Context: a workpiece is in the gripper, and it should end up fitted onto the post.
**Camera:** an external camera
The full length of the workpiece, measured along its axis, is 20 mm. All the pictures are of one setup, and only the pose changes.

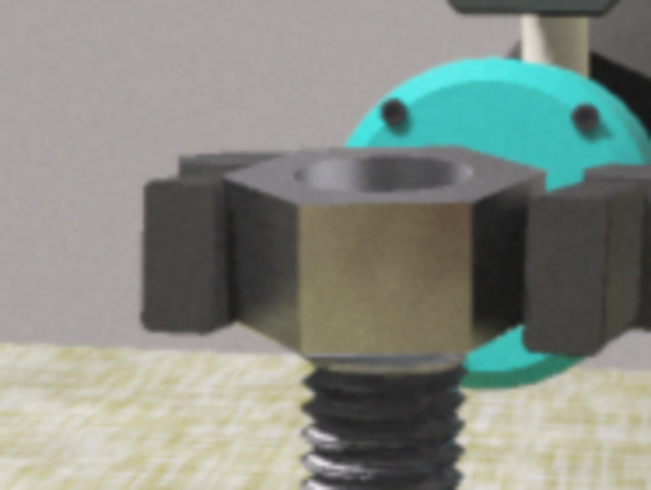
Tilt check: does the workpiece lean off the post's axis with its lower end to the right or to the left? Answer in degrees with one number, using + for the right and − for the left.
2
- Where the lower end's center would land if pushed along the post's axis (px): (382, 350)

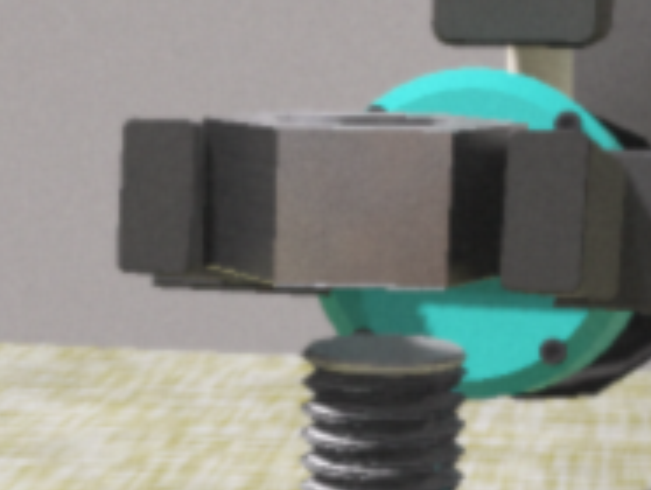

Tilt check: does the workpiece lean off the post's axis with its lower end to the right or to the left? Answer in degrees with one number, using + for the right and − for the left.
0
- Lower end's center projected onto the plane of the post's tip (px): (357, 351)

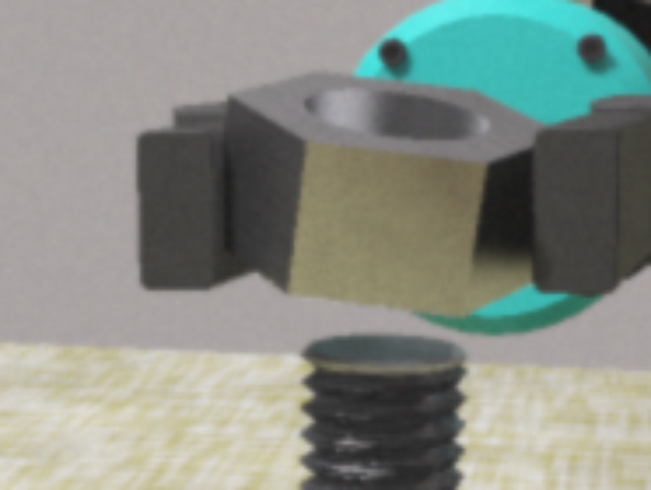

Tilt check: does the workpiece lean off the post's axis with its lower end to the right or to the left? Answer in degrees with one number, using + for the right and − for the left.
-6
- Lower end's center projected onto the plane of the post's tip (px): (372, 362)

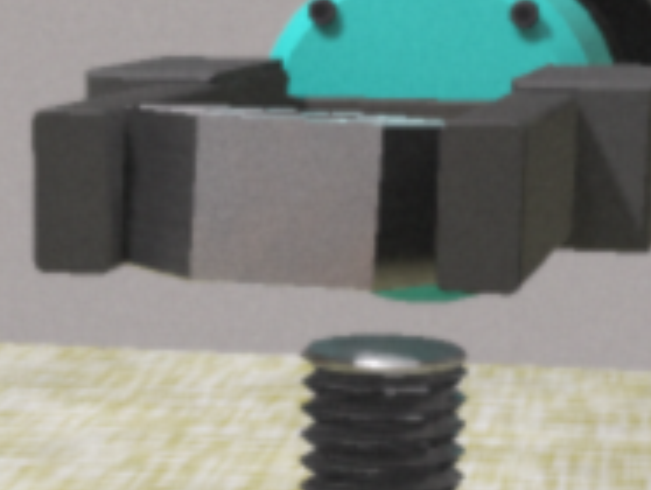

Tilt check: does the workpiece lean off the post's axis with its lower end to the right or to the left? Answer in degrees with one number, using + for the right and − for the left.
-2
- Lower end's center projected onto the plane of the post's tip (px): (283, 375)

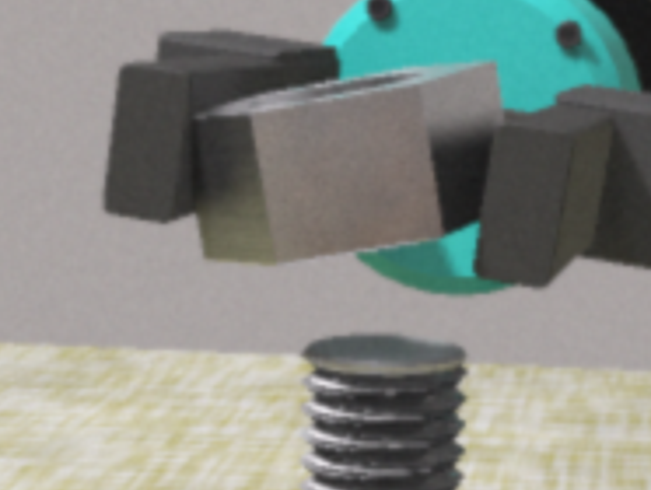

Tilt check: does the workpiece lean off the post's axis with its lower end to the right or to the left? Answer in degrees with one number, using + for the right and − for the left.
11
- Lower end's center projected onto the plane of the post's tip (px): (356, 345)

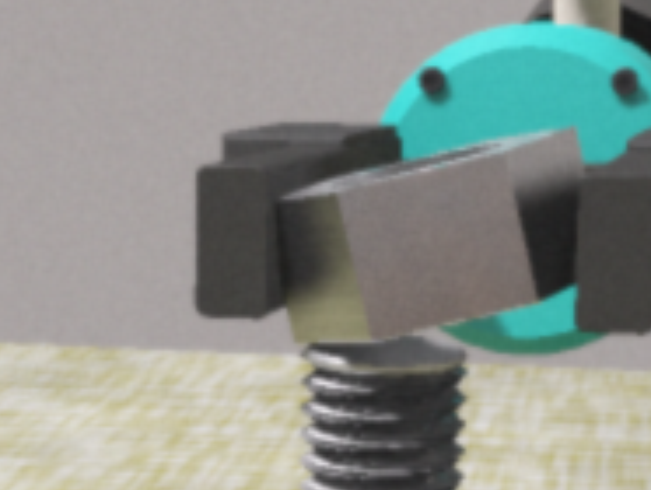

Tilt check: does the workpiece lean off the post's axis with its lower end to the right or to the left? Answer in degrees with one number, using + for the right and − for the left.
15
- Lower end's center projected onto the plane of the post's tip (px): (447, 350)

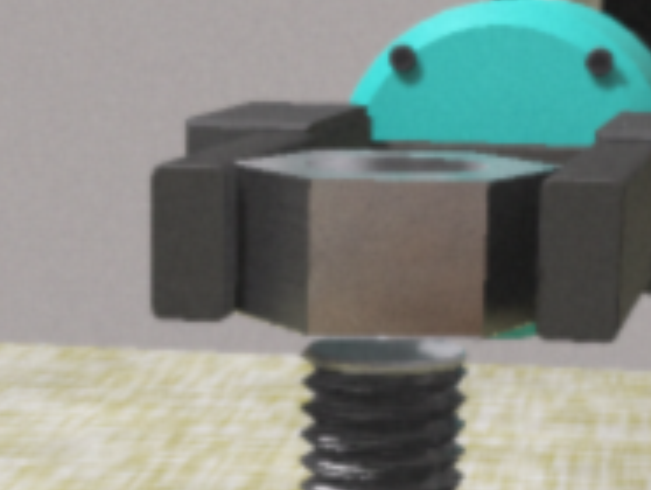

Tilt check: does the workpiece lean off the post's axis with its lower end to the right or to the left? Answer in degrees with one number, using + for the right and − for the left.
0
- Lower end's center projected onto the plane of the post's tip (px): (390, 359)

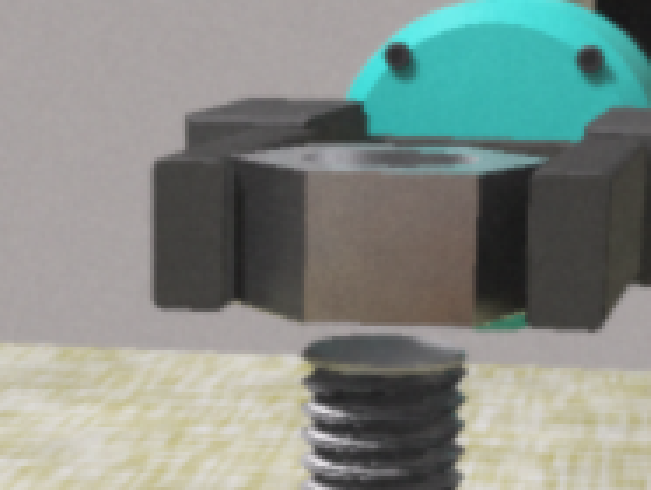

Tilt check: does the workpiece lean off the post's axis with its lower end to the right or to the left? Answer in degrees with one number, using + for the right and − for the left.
0
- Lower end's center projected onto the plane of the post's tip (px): (385, 347)
